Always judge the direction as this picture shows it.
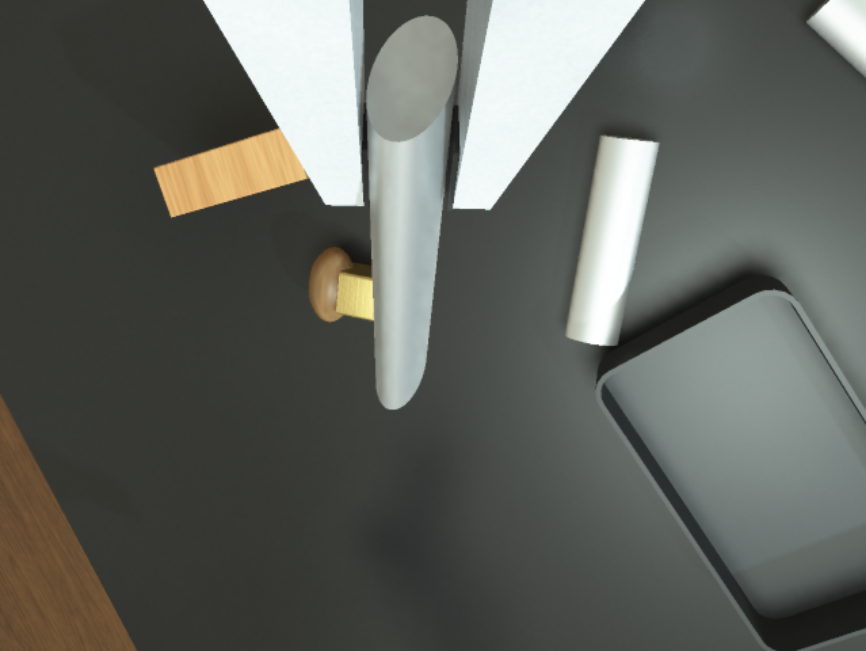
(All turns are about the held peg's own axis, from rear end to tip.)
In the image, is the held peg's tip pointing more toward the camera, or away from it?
Away
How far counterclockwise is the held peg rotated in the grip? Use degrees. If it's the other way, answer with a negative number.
-12.6
